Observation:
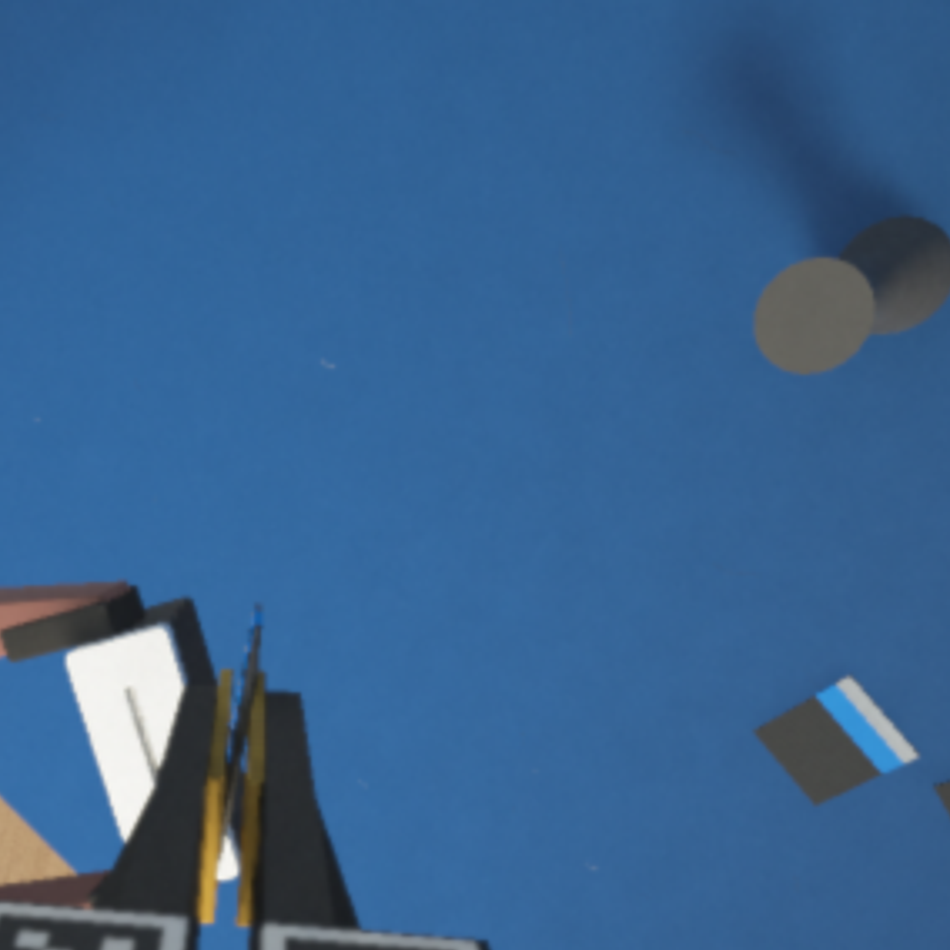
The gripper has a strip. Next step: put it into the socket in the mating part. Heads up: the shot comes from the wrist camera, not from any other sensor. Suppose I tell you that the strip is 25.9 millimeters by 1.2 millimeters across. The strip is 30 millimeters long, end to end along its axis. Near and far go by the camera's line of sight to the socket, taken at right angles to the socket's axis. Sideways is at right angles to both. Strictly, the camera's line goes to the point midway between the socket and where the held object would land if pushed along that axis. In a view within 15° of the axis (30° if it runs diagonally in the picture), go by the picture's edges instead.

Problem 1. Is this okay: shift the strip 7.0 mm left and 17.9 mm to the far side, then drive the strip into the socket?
No. Swing the strip's rear end 6 degrees left and 5 degrees to the near side, pivoting on its leading end. Turn it 27 degrees counterclockwise, as seen from its rear end. Then make that move, and push it straight in.
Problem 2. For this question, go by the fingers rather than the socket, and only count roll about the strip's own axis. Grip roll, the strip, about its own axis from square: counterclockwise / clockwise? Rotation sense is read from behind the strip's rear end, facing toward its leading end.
Clockwise
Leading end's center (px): (242, 686)
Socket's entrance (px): (153, 767)
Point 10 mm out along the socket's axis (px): (142, 787)
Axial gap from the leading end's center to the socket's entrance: 1.7 mm
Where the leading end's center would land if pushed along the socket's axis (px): (243, 684)
